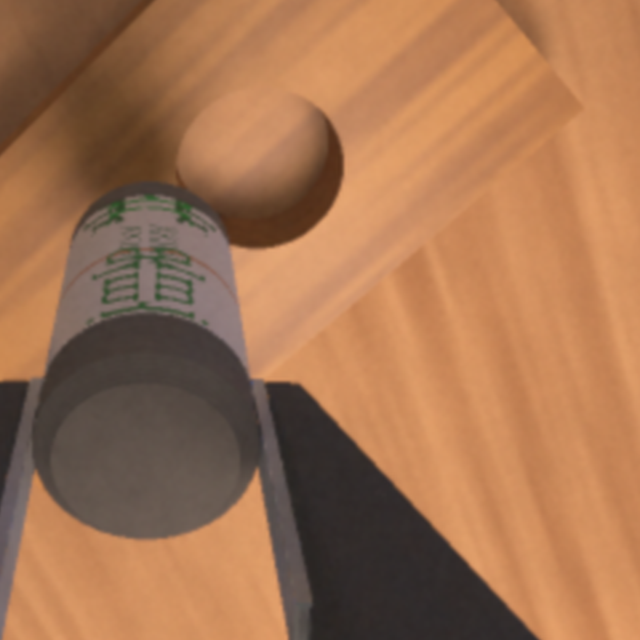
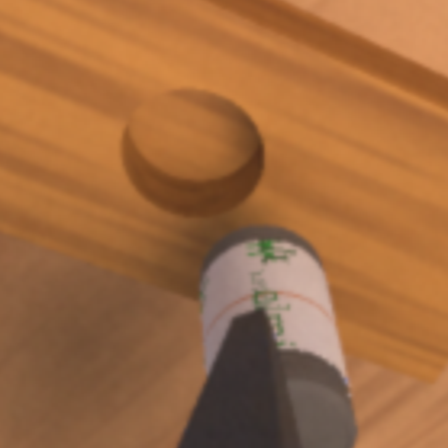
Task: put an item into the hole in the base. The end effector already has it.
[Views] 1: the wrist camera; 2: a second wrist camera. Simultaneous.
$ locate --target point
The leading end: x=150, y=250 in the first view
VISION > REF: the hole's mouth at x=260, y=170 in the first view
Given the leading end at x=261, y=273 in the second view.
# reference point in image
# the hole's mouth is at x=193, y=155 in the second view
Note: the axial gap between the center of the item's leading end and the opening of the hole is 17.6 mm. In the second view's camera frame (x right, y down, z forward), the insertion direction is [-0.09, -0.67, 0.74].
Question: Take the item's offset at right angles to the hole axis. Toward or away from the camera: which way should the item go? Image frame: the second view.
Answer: Toward the camera
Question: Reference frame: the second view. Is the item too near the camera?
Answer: No
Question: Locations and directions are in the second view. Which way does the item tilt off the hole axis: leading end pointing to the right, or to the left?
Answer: left
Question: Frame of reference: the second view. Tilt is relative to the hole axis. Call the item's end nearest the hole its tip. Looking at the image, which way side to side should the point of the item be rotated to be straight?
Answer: Right
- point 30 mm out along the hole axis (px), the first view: x=285, y=241
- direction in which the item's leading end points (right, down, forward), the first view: [0.00, -0.43, 0.90]
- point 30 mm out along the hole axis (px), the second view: x=187, y=246
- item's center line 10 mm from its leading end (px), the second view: x=265, y=304
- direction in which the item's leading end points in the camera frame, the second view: [-0.15, -0.65, 0.74]
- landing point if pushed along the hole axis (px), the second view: x=260, y=220
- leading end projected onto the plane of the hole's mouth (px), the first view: x=150, y=208
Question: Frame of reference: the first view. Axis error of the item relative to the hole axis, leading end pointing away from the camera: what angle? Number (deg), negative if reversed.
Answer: -3
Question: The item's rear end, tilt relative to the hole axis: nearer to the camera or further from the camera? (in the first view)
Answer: further
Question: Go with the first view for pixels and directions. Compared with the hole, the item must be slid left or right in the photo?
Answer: Right
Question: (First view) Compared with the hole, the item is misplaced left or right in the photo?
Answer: Left
